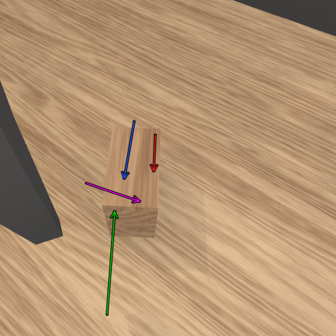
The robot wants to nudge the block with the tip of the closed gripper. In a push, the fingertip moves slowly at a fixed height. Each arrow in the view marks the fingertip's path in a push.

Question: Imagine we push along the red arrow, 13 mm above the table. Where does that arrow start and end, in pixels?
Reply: From (155, 134) to (153, 171)

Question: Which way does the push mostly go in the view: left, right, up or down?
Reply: down

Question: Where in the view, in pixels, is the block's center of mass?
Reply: (134, 184)

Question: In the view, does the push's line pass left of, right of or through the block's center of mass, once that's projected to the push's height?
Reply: Right of it

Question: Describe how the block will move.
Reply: It slides, and turns clockwise by about 10° (seen from above).
